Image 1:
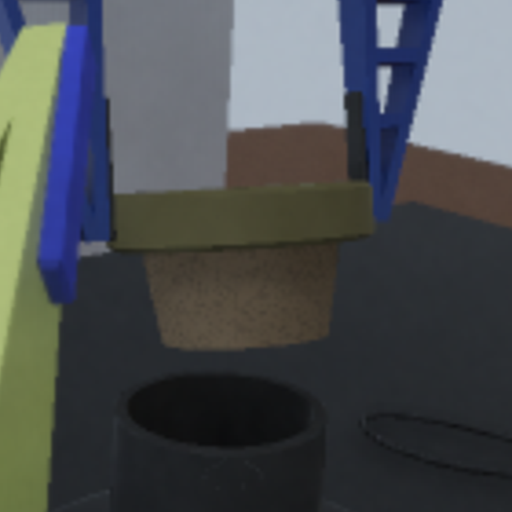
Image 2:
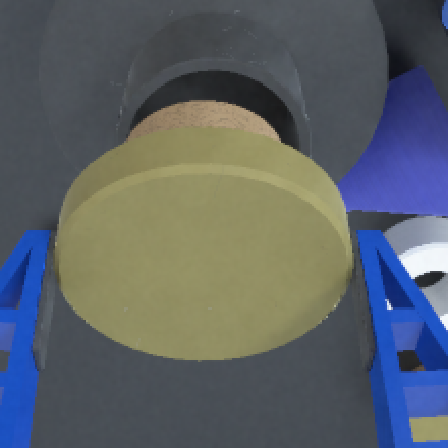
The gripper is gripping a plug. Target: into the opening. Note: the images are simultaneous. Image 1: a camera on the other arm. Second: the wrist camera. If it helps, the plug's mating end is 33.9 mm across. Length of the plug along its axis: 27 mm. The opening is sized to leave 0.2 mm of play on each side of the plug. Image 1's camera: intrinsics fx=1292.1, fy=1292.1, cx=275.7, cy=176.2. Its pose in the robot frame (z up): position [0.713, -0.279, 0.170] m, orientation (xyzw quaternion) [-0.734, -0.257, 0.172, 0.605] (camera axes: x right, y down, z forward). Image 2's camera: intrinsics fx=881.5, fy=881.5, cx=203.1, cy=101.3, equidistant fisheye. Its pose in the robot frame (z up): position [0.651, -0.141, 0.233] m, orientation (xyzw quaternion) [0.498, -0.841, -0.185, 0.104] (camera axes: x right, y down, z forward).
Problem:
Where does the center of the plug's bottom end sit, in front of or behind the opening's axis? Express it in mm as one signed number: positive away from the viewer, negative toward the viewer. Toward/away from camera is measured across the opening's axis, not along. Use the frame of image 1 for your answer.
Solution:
-4
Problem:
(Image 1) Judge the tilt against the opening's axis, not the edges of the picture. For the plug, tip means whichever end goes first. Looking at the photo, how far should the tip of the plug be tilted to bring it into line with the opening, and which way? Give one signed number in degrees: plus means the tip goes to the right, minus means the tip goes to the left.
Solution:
-6°
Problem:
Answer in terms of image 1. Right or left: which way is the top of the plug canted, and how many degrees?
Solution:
Left, 6 degrees
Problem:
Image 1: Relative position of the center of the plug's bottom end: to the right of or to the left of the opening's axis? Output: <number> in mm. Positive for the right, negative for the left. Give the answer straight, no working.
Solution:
4
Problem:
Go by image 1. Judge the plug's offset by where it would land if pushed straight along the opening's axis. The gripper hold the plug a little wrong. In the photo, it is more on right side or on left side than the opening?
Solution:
Right side
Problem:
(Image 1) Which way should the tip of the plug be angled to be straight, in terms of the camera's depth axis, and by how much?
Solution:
Away from the camera, 12°
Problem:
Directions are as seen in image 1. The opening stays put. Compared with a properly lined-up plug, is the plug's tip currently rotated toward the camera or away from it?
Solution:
The tip is rotated 12° toward the camera.
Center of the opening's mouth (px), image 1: [221, 408]
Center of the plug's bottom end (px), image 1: [245, 337]
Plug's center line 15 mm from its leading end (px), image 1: [241, 253]
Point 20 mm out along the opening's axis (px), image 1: [226, 303]
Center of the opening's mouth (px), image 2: [213, 150]
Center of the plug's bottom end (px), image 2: [203, 164]
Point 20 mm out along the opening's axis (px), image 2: [213, 203]
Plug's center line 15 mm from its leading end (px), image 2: [203, 225]
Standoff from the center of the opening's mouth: 15 mm
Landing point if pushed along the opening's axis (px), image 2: [204, 127]
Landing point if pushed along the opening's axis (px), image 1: [241, 417]
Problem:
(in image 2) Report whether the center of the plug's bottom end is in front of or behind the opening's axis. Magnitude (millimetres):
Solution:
5 mm in front
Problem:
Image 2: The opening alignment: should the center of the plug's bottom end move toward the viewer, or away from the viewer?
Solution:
Away
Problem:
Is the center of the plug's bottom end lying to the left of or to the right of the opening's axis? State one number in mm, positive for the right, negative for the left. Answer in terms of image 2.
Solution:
-2
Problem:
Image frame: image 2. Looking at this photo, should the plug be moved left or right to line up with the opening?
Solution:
It should be moved right.
